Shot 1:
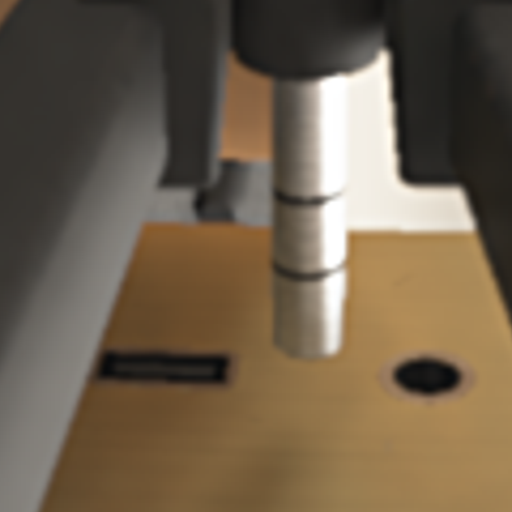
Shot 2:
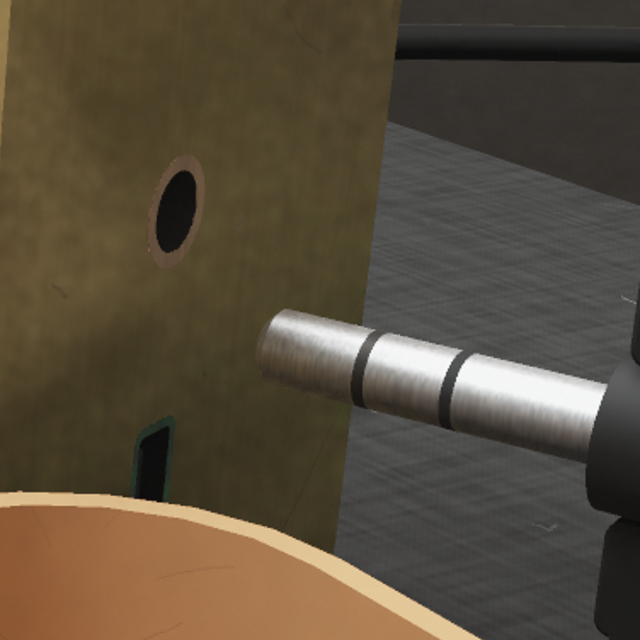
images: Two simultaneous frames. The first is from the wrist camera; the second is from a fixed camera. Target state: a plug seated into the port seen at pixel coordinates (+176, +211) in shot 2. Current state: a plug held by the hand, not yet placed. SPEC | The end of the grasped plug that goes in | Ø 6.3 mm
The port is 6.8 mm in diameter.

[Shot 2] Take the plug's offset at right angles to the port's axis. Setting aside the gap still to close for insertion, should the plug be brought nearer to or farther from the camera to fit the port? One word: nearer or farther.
nearer
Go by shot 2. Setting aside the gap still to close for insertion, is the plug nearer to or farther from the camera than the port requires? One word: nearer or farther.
farther
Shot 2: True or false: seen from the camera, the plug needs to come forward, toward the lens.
True
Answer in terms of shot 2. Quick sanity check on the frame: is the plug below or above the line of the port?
Below
